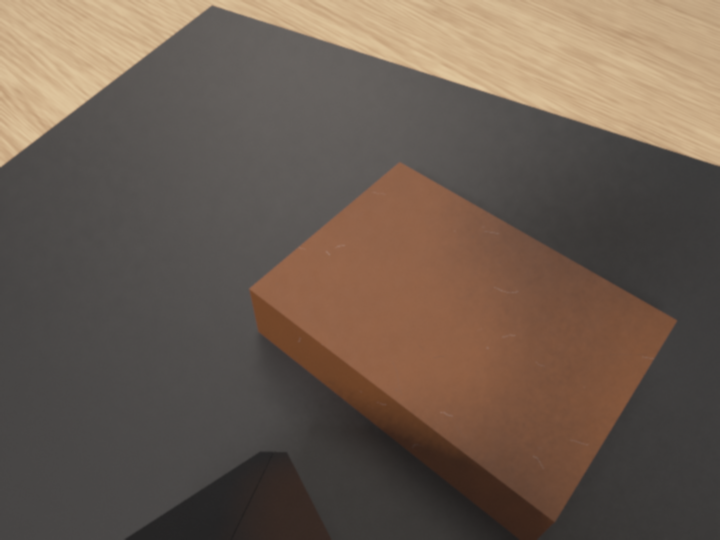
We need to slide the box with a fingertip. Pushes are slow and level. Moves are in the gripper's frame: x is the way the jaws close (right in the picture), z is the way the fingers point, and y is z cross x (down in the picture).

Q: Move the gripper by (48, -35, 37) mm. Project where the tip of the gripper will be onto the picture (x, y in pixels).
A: (443, 324)

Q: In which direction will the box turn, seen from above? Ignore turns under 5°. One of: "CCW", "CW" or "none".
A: none

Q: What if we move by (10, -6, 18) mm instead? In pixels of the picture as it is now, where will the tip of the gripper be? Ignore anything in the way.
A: (316, 432)
